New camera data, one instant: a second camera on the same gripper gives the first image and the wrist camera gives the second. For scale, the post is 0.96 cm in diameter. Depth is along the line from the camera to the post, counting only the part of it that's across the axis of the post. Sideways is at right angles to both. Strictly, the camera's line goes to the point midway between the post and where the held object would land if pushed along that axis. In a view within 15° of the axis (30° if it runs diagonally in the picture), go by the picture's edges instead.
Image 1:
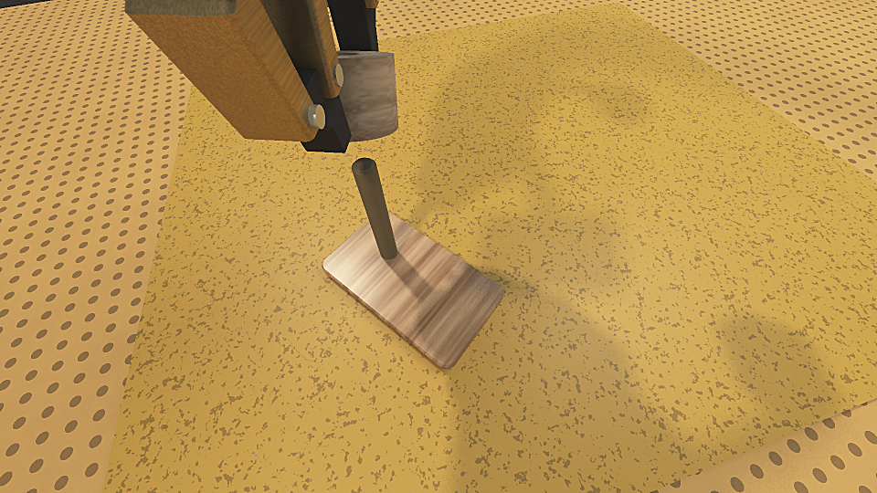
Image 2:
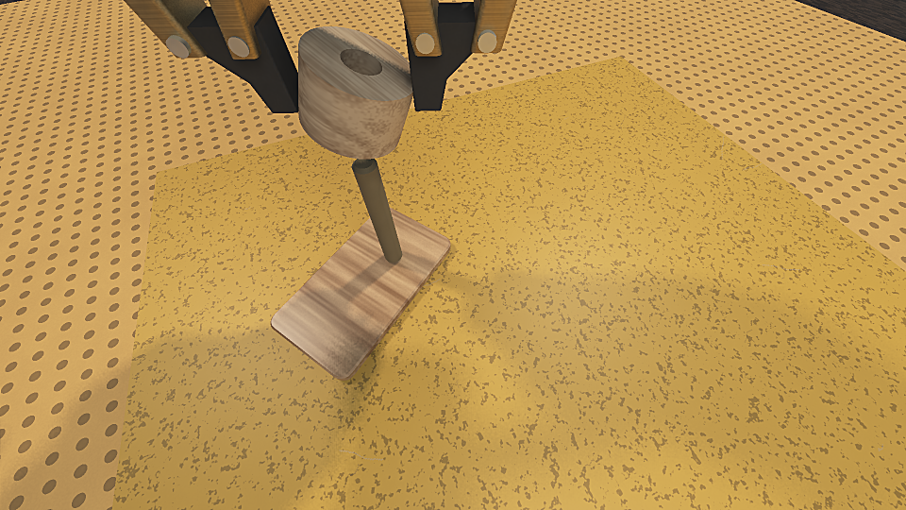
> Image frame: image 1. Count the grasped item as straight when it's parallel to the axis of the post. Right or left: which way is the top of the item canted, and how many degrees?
Right, 8 degrees
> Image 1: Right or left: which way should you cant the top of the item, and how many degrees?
Left, 8 degrees
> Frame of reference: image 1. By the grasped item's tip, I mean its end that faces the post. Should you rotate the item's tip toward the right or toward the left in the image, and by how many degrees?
Toward the right, 8°
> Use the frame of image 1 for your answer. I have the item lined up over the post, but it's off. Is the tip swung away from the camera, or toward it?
Toward the camera.
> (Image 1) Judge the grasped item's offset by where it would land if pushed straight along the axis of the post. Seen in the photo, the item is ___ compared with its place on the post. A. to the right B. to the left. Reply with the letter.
B
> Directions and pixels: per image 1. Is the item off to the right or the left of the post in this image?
The left
